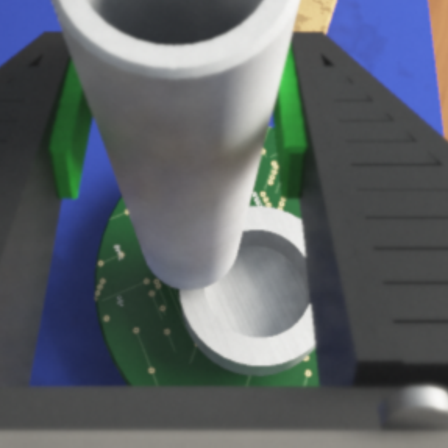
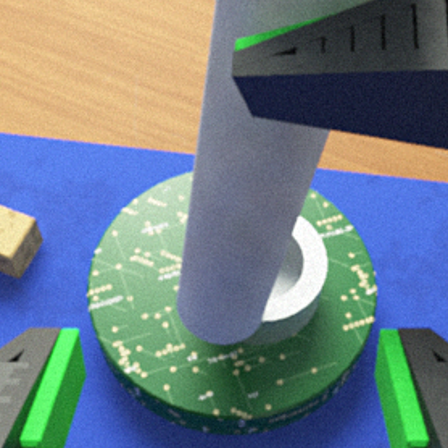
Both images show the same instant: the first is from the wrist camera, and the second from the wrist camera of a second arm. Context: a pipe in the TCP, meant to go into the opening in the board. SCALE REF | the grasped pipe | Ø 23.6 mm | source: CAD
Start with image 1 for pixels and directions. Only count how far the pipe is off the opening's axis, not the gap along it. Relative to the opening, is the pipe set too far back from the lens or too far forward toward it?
Too far back from the lens, 8 mm.
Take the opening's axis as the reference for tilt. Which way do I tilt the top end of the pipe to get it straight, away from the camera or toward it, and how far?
Away from the camera, 7 degrees
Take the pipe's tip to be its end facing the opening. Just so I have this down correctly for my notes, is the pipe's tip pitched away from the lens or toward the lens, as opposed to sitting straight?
Away
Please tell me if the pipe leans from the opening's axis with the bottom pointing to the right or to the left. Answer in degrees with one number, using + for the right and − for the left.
-1
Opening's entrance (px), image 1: [258, 281]
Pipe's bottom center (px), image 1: [190, 240]
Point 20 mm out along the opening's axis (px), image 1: [263, 256]
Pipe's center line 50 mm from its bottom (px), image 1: [187, 185]
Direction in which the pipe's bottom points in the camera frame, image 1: [-0.01, 0.40, 0.91]
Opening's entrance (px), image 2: [257, 259]
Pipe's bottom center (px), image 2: [220, 304]
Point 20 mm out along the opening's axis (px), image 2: [261, 216]
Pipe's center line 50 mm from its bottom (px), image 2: [249, 185]
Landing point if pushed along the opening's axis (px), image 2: [220, 309]
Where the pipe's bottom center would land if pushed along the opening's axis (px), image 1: [190, 244]
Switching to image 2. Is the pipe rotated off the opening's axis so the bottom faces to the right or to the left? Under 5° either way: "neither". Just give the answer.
Left
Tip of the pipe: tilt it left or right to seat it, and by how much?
Right by 7°
